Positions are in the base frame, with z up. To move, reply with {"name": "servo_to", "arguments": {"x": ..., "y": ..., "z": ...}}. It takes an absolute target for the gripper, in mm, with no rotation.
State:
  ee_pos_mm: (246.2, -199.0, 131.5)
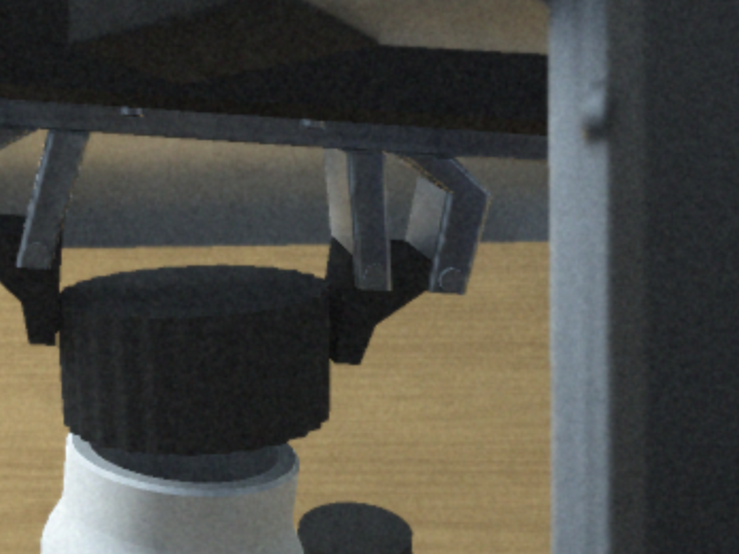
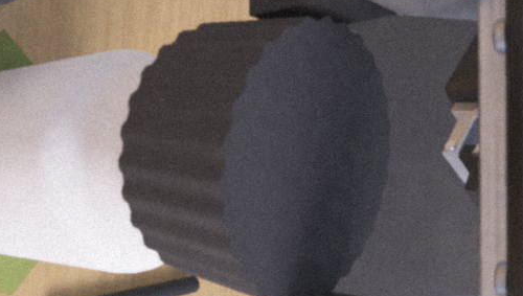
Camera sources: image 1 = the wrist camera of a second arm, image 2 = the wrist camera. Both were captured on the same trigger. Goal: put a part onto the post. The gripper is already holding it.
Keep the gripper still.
{"name": "servo_to", "arguments": {"x": 246.2, "y": -199.0, "z": 131.5}}
